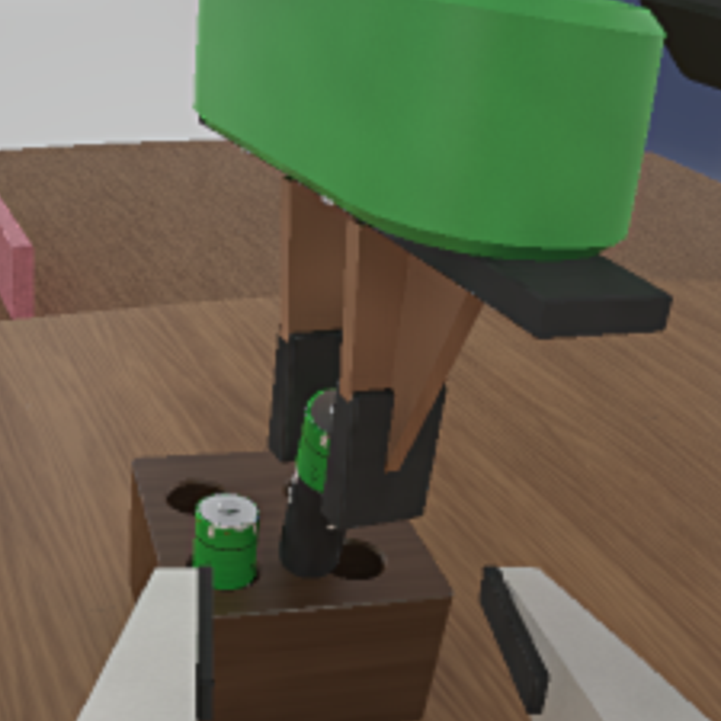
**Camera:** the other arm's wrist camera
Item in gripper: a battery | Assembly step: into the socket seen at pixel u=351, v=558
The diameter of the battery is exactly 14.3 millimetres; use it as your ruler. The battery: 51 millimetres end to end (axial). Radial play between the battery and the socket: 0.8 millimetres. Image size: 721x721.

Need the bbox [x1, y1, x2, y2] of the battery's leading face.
[278, 528, 338, 579]
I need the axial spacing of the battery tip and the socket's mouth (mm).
2.5
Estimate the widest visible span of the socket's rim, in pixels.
67
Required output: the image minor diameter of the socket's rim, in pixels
37
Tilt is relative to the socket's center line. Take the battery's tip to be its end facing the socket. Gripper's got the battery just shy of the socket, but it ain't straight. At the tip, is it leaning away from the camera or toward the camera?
Away
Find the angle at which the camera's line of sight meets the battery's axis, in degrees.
35
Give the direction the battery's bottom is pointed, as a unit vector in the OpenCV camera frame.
[-0.06, 0.56, 0.83]
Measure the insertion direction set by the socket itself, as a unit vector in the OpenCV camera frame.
[-0.05, 0.82, 0.56]
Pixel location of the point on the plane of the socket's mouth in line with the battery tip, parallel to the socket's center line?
[307, 562]
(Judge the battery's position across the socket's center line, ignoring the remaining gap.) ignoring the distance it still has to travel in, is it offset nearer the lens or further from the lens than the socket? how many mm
nearer the lens, 4.5 mm
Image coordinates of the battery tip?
[308, 553]
